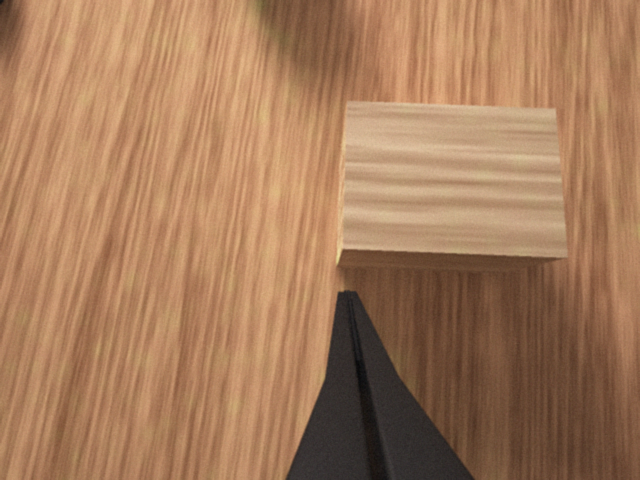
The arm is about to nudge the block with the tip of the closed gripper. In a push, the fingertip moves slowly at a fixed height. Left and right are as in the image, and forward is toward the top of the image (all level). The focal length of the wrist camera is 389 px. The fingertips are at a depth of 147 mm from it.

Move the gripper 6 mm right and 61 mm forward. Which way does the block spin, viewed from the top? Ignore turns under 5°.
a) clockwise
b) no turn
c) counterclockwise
a

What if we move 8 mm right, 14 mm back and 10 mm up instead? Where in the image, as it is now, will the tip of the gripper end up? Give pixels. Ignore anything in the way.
(370, 347)

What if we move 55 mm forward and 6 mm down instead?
(343, 173)

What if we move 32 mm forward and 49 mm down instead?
(339, 245)

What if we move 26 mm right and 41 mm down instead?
(394, 308)
